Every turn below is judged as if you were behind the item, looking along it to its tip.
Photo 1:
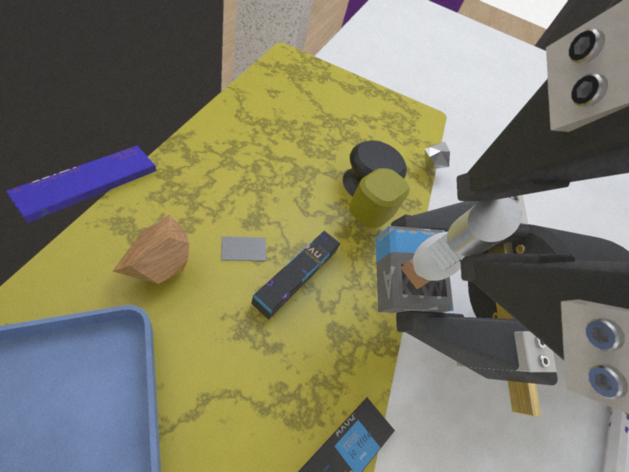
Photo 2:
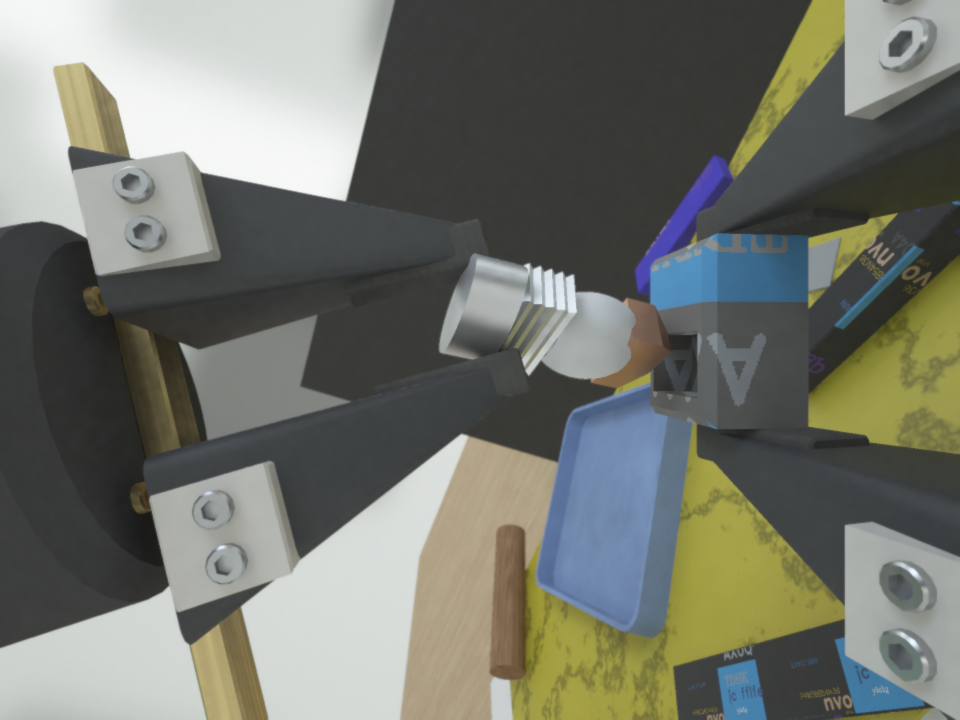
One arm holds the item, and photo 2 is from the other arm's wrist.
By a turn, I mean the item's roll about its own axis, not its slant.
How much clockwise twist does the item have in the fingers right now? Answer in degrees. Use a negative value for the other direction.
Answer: -24
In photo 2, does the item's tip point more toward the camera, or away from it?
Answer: Away
